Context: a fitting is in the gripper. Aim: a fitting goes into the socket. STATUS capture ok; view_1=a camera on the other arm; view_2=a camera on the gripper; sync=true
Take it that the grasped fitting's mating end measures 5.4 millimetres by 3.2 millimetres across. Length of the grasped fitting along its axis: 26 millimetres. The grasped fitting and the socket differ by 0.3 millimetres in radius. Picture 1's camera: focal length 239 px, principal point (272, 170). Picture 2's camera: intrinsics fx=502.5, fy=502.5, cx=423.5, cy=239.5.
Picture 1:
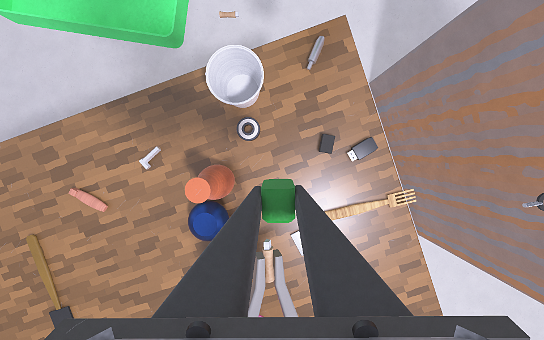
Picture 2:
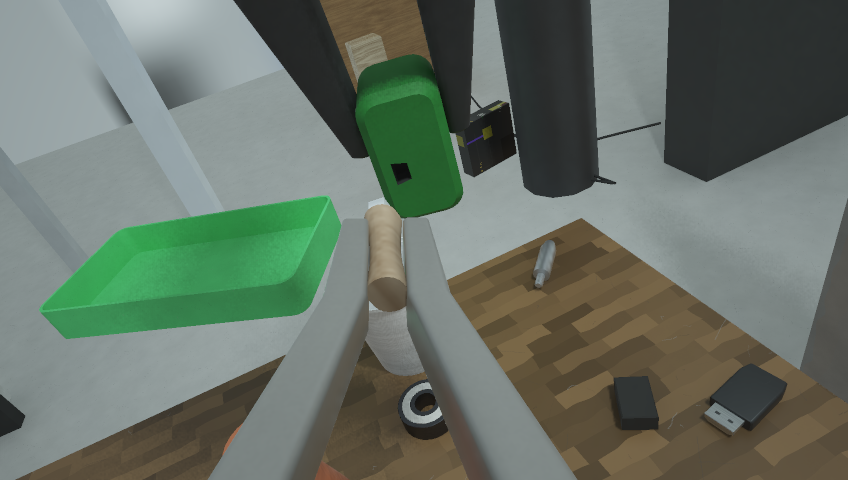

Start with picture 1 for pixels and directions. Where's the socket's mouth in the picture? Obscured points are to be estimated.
(273, 213)
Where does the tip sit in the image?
(267, 240)
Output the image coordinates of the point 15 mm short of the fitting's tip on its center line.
(268, 263)
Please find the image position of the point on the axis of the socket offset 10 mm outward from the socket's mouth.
(273, 228)
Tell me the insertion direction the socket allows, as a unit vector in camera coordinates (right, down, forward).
[-0.02, -0.99, -0.12]
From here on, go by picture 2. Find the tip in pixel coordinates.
(382, 207)
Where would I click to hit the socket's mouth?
(401, 172)
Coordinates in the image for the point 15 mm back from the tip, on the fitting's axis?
(385, 253)
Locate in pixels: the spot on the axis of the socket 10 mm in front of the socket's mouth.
(403, 196)
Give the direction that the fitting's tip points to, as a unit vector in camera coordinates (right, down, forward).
[-0.11, -0.61, 0.79]
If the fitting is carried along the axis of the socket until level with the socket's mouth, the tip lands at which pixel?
(381, 166)
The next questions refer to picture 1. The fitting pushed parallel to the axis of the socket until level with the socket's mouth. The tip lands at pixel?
(266, 215)
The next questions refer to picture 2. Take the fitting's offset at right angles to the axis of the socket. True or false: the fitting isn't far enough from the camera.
True
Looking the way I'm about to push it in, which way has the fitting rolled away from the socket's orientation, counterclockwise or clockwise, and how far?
Counterclockwise, 15°.
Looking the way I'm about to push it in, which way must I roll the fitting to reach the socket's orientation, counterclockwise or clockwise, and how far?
Clockwise, 15°.
